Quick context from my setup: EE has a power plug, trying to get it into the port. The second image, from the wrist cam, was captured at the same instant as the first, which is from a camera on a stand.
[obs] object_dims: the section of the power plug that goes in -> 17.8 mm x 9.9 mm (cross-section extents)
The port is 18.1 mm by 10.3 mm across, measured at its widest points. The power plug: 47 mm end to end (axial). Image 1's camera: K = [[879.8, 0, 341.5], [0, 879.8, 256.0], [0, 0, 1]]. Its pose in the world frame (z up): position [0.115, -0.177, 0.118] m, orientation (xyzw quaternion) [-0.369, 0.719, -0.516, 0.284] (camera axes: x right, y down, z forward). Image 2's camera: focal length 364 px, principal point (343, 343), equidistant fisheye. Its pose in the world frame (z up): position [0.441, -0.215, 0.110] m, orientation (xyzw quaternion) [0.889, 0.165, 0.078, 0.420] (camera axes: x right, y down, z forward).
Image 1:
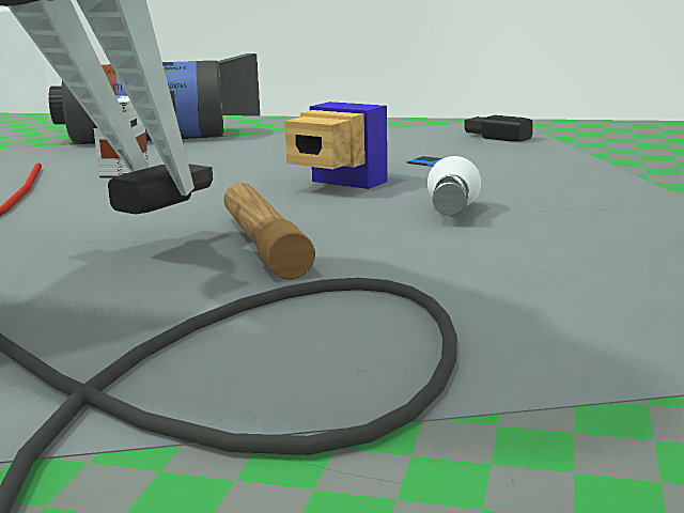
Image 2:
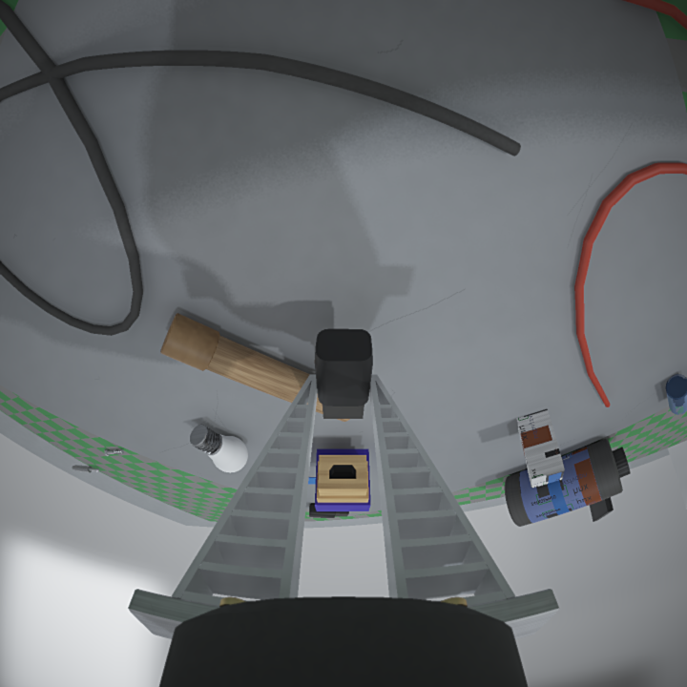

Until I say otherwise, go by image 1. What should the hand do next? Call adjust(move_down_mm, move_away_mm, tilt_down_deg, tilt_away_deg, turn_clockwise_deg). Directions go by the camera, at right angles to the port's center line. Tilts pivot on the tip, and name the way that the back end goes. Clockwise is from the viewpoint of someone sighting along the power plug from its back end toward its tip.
adjust(0.0, 0.0, 0, 0, 0)
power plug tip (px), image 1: (199, 175)
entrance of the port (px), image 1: (308, 144)
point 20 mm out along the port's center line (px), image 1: (286, 151)
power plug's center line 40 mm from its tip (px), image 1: (135, 193)
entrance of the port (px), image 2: (342, 471)
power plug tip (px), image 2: (343, 409)
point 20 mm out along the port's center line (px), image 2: (342, 461)
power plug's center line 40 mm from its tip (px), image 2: (343, 356)
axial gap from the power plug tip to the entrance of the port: 86.8 mm
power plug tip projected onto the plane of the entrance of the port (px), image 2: (342, 471)
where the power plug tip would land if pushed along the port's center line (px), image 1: (308, 144)
